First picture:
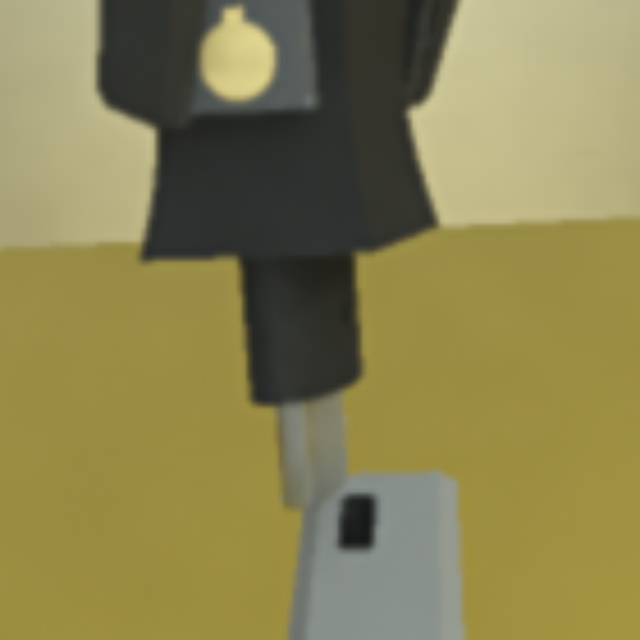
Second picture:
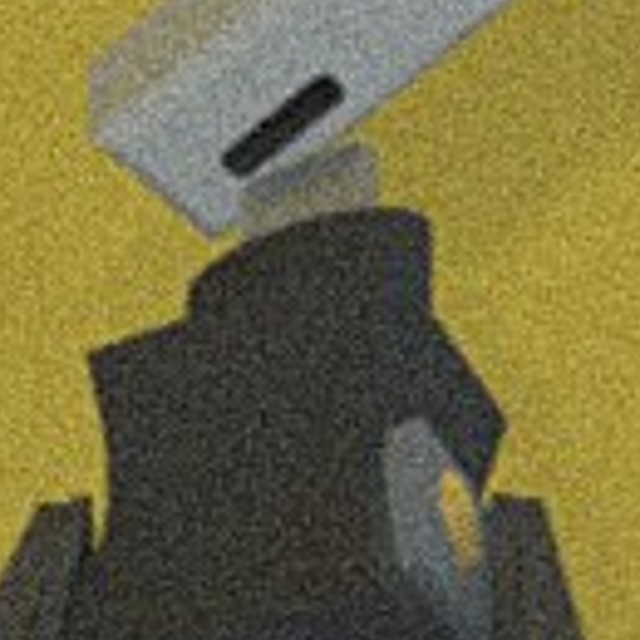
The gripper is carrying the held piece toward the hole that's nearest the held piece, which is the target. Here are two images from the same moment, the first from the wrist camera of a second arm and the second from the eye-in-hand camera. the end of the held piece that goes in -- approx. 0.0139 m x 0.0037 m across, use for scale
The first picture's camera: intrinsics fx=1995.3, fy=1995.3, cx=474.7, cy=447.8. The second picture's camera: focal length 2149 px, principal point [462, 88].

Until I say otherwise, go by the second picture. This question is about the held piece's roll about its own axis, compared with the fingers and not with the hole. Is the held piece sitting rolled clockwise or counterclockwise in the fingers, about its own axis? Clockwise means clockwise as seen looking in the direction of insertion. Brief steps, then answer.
Across its tip, its midline runs from [250, 195] to [374, 150]
Square in the fingers, that would run from [241, 173] to [382, 172]
So it's rolled about 26° counterclockwise
So: counterclockwise
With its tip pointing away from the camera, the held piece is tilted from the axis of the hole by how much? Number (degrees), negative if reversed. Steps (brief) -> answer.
If it were straight, the held piece would be seen about 34° from end-on
It's seen about 43° from end-on
Its rear end leans 43 - 34 = 9° away from the camera, so its tip points toward the camera
So: -9
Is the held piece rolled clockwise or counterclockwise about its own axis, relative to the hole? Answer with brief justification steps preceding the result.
Across its tip, its midline runs from [250, 195] to [374, 150]
Matched to the hole, that would run from [259, 205] to [365, 139]
So it's rolled about 13° clockwise
So: clockwise
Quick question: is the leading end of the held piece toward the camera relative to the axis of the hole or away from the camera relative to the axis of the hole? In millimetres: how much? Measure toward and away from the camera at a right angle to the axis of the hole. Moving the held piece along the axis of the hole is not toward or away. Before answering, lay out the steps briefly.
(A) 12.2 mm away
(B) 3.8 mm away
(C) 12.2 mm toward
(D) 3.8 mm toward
The second picture: tip at [312, 173], hole at [282, 126]
The first picture: tip at [316, 495], hole at [357, 521]
Let g be the gap along the axis, d the offset away from the second picture's camera, and s the offset to the right in the second picture
s ≈ 1.9 mm
In the second picture it looks 4.8 mm out along the axis: 0.54 g + 0.84 d - 0.01 s = 4.8
In the first picture it looks 3.0 mm out along the axis: 0.9 g + 0.25 d - 0.35 s = 3.0
Solving: g = 3.0 mm, d = 3.8 mm
So: B
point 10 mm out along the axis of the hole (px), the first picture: [352, 434]
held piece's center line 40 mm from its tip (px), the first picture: [287, 109]
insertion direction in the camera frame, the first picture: [0.02, 0.92, 0.40]
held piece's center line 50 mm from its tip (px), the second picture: [288, 622]
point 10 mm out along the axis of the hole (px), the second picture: [293, 185]
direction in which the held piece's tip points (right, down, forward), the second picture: [-0.02, -0.65, 0.76]
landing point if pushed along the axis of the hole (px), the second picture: [308, 155]
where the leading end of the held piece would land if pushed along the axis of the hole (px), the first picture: [318, 521]
